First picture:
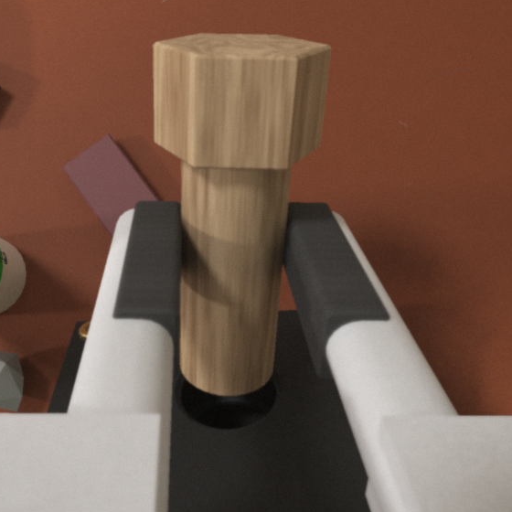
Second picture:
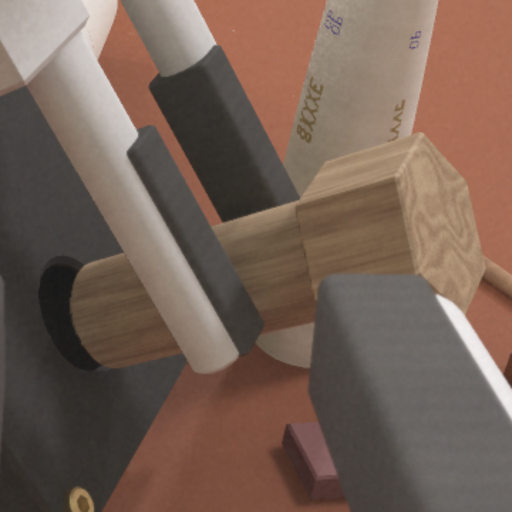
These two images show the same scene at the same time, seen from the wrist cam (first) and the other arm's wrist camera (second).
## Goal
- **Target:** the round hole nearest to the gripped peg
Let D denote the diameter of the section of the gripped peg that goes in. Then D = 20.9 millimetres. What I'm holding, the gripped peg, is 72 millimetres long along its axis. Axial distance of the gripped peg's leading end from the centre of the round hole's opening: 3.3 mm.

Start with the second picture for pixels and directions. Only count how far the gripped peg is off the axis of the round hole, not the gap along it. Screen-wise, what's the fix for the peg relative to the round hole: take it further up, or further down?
Take it further up on the screen.

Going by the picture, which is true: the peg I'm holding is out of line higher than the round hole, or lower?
lower

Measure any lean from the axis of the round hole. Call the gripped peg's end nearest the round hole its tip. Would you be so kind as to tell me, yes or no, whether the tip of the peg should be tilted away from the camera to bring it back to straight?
No

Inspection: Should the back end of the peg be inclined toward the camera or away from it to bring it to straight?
The back end should be inclined 4.4° away from the camera.

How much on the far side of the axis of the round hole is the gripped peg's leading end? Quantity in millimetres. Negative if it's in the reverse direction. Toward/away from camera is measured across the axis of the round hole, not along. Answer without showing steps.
0.8

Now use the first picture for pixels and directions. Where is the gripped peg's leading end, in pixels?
(226, 370)

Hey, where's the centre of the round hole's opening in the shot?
(228, 387)

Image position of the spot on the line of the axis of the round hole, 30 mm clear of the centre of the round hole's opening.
(218, 278)

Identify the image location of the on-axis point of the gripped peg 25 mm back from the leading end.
(230, 275)

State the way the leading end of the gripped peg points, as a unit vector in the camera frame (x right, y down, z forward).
[-0.01, 0.90, 0.43]

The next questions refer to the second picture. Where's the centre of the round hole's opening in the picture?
(79, 314)

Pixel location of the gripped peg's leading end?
(98, 316)

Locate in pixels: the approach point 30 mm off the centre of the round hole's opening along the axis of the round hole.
(207, 261)

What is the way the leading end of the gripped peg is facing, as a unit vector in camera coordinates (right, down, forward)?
[-0.76, 0.20, 0.62]

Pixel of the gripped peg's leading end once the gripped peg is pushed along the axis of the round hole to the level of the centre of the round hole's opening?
(85, 322)

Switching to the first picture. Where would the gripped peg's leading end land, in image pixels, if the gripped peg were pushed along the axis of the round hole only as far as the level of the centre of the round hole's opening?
(226, 381)

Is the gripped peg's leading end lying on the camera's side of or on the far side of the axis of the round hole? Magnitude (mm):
far side, 1.9 mm
